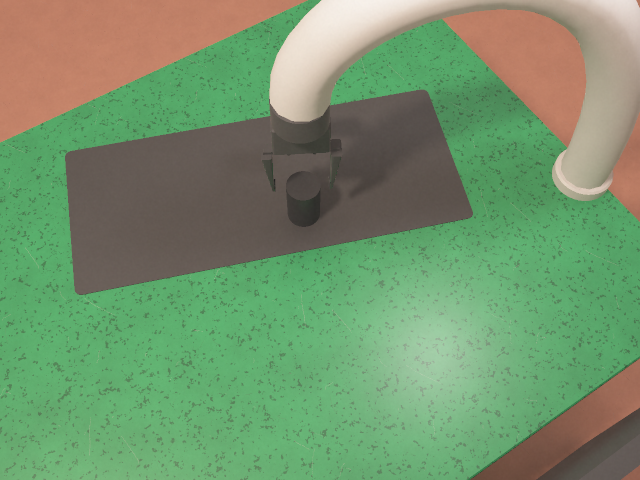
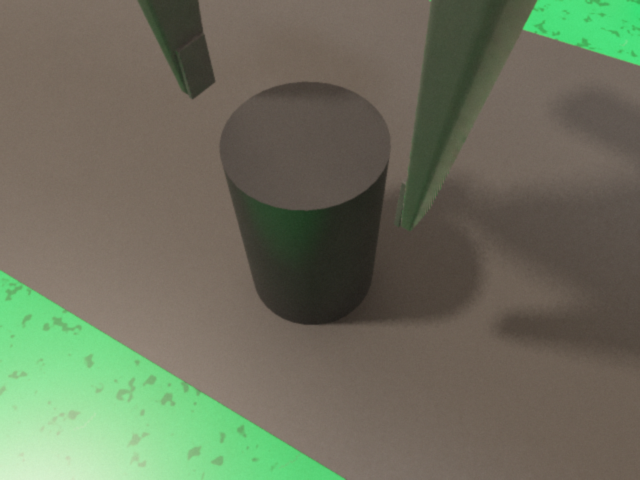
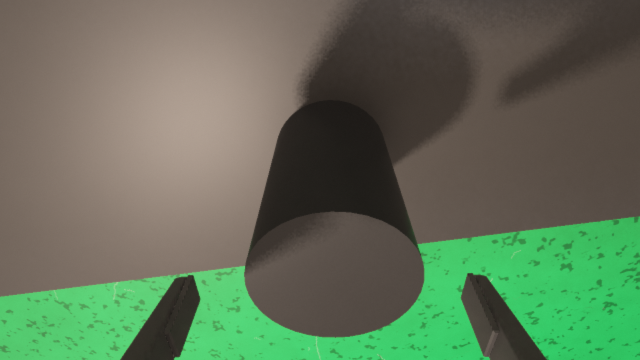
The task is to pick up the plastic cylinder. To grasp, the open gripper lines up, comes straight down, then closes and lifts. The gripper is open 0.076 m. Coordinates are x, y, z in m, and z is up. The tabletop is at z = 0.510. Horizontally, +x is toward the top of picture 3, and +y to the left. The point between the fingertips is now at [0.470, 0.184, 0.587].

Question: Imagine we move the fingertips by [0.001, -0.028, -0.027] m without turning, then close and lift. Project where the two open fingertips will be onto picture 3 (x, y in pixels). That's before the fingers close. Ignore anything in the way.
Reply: [300, 223] and [520, 221]

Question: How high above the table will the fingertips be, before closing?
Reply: 0.049 m

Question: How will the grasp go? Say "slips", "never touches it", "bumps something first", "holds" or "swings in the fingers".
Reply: bumps something first
